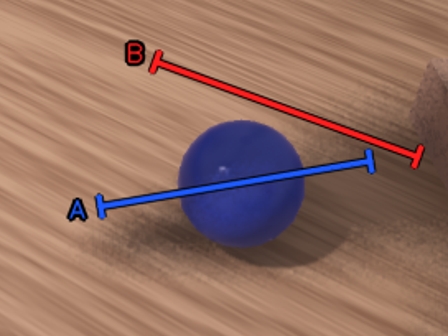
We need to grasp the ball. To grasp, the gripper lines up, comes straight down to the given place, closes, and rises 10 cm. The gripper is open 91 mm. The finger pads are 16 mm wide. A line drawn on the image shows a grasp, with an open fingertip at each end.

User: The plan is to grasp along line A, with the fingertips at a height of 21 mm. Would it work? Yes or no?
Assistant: Yes
